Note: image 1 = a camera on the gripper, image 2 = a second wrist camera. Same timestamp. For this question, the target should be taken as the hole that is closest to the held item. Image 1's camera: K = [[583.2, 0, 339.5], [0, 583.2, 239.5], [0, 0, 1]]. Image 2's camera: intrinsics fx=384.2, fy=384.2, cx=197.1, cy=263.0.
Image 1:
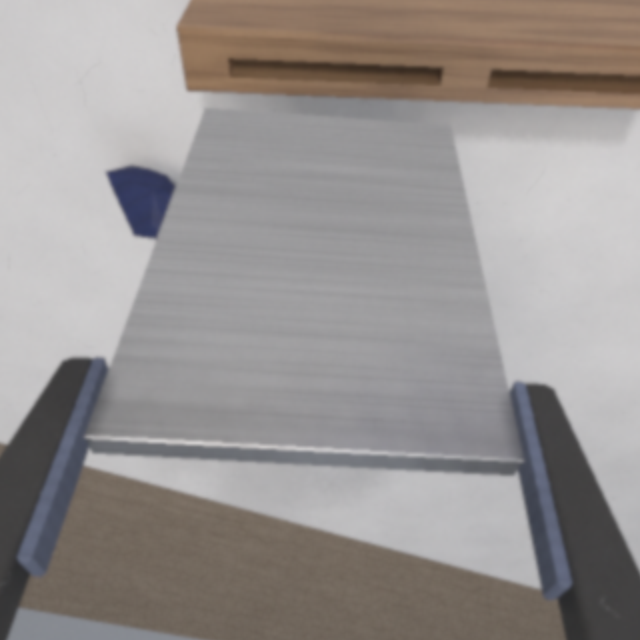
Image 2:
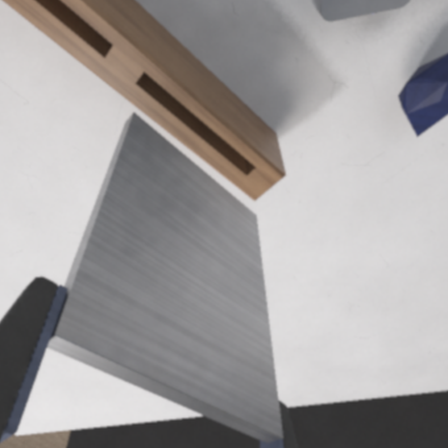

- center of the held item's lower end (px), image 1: [328, 124]
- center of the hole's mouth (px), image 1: [335, 72]
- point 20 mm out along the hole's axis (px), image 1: [333, 107]
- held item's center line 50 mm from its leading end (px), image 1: [319, 263]
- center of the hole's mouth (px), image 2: [200, 128]
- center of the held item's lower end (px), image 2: [197, 172]
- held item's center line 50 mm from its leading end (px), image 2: [190, 267]
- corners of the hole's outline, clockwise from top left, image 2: [144, 71], [256, 167], [246, 176], [135, 83]
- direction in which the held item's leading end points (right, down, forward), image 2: [0.04, -0.71, 0.70]
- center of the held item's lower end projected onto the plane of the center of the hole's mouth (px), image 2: [199, 133]
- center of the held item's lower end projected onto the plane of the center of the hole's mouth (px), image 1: [332, 66]
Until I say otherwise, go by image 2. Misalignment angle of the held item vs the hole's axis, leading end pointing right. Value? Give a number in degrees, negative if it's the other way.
0
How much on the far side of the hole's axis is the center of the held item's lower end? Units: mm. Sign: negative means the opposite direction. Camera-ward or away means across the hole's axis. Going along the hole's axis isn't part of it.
2.0
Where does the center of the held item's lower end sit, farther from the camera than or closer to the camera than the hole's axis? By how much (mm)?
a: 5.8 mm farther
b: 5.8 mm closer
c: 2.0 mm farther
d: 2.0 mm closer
c
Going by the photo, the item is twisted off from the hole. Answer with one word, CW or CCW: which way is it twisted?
CW
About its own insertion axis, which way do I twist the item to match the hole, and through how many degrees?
Counterclockwise, through 2 degrees.
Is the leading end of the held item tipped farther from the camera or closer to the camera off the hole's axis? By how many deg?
0 deg
